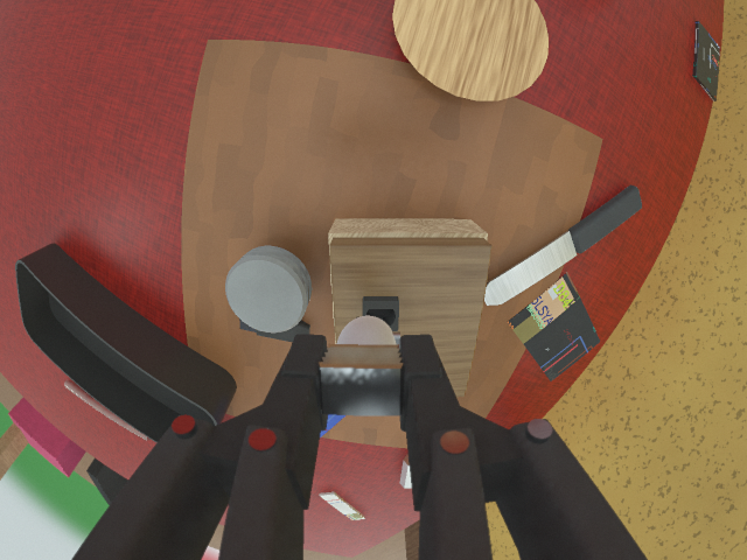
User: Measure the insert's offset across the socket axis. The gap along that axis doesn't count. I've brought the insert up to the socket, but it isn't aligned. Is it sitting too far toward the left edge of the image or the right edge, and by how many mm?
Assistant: The left edge, 5 mm
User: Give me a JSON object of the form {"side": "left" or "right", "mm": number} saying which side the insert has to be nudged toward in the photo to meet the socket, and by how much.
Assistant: {"side": "right", "mm": 5}
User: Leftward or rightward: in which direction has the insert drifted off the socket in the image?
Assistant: Leftward
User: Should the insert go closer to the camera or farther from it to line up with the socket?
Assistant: Farther
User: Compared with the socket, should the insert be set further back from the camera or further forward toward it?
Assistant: Further back
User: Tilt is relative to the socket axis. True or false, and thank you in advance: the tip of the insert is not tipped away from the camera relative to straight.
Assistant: False
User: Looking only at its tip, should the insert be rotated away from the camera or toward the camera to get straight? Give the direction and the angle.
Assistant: Toward the camera, 20°
